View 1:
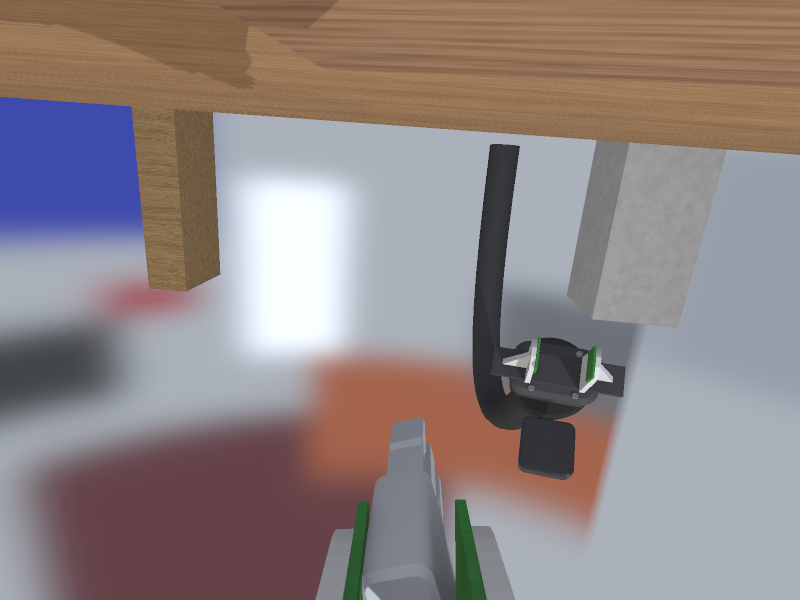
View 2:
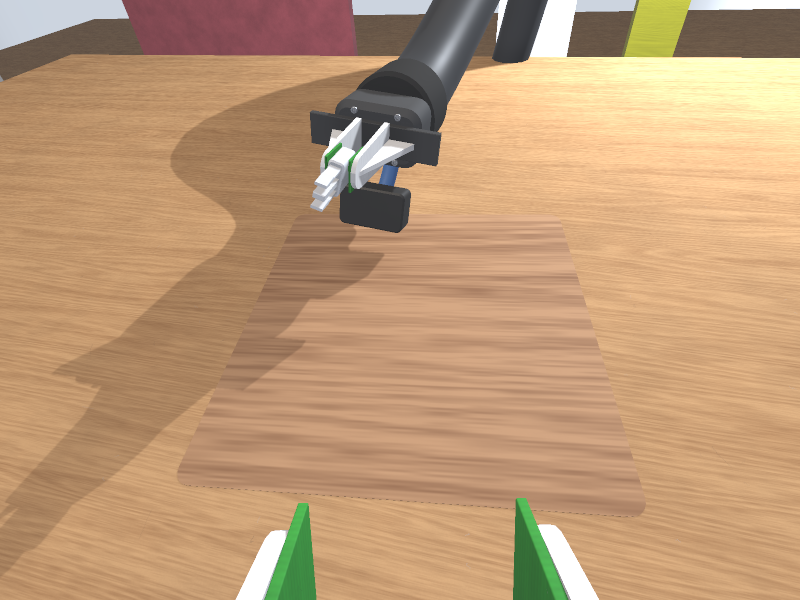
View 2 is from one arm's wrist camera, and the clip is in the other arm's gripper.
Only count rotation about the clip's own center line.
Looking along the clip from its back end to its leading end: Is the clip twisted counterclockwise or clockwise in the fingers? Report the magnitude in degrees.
13.1 deg counterclockwise
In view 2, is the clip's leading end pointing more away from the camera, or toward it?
Toward
